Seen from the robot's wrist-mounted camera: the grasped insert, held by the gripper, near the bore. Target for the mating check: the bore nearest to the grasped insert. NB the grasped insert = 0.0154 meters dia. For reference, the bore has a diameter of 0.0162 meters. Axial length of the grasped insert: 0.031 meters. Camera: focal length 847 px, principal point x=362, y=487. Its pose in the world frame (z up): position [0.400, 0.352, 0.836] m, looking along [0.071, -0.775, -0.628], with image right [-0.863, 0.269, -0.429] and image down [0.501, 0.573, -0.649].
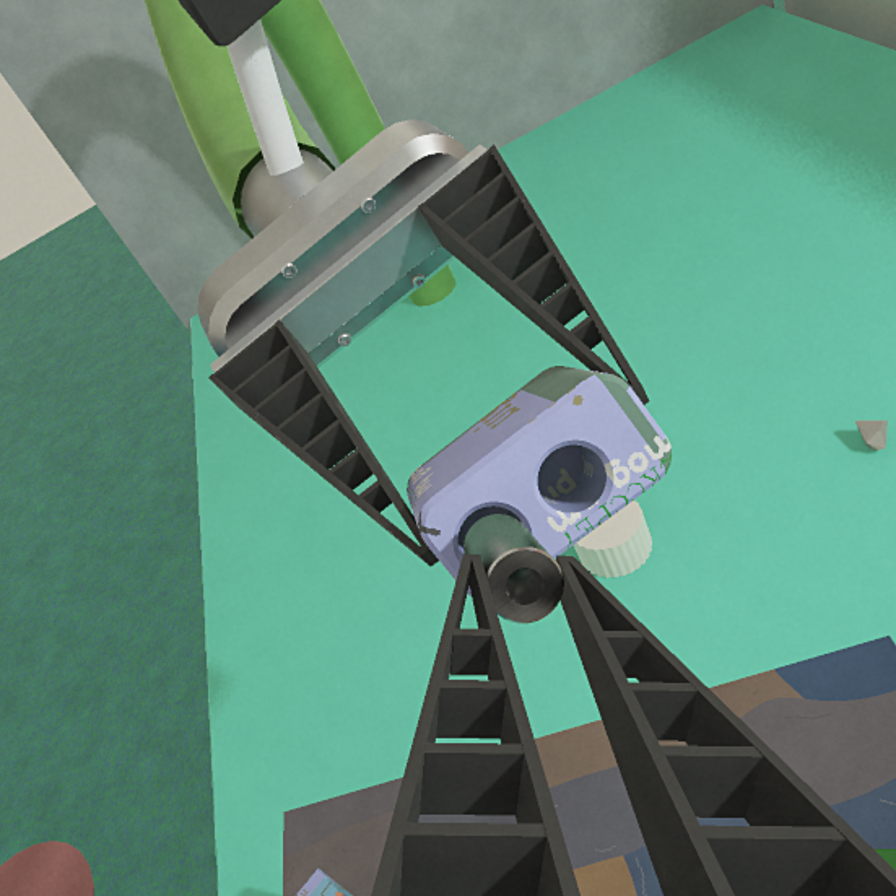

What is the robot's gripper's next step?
It's lined up and straight, so guide it straight in.

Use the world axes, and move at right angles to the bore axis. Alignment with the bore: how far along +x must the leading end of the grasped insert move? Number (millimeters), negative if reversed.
0

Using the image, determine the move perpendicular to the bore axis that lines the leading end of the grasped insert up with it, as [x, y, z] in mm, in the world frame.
[0.1, 0.0, -0.1]

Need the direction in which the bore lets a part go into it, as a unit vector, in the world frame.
[-0.01, -0.87, -0.49]

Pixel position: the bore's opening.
x=492, y=540

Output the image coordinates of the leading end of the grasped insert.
x=497, y=547

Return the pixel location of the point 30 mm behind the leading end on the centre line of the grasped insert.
x=524, y=585

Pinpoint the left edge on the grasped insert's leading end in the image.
x=463, y=547

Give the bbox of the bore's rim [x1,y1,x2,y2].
[458, 507, 527, 574]

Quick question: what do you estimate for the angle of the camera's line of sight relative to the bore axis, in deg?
17.0°

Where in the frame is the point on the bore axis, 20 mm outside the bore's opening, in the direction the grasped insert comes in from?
x=508, y=563

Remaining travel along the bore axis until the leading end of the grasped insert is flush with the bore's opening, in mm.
6 mm

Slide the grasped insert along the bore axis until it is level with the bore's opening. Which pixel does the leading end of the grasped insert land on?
x=493, y=540

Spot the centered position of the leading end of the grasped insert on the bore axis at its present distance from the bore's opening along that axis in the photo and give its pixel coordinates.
x=497, y=547
